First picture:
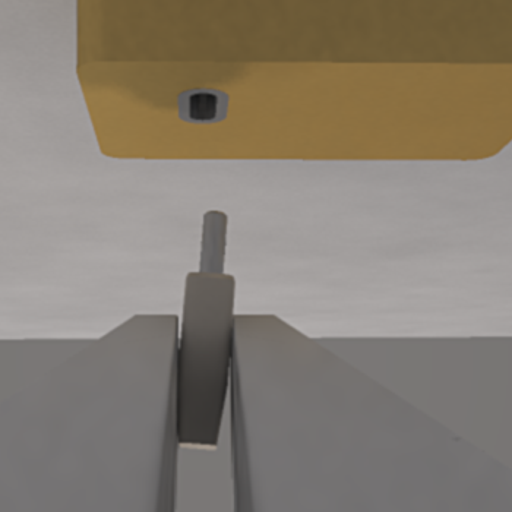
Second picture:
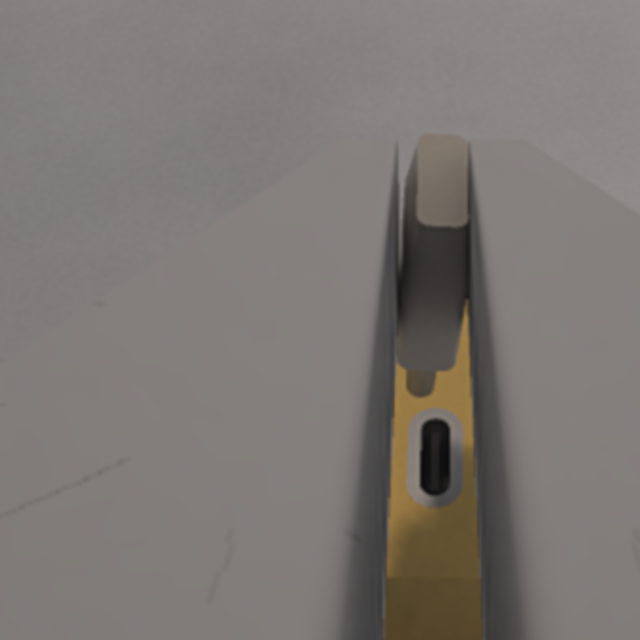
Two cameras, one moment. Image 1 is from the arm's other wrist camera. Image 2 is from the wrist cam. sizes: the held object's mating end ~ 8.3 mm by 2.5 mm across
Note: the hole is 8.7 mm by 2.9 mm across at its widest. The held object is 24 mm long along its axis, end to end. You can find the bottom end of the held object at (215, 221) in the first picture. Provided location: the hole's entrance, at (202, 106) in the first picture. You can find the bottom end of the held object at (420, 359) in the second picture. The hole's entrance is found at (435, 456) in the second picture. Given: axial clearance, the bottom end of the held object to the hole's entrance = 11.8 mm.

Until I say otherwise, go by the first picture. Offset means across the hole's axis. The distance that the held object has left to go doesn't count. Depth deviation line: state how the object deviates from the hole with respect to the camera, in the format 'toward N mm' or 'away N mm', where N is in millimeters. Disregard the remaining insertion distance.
away 2.3 mm

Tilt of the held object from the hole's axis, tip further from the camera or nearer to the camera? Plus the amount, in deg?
4 degrees further

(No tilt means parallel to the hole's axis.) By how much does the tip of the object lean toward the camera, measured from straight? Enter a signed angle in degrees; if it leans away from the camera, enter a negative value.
-4°
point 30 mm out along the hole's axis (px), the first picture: (202, 390)
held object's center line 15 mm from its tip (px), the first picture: (204, 359)
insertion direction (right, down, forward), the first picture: [0.00, -1.00, 0.08]
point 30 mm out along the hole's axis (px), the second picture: (435, 239)
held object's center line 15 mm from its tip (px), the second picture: (433, 254)
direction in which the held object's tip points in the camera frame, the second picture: [-0.08, 0.66, 0.75]
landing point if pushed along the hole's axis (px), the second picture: (421, 435)
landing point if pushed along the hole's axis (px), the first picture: (215, 113)

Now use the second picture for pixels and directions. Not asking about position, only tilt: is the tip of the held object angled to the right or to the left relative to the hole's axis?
left

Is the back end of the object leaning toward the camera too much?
Yes

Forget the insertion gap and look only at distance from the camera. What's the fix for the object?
Move it toward the camera.
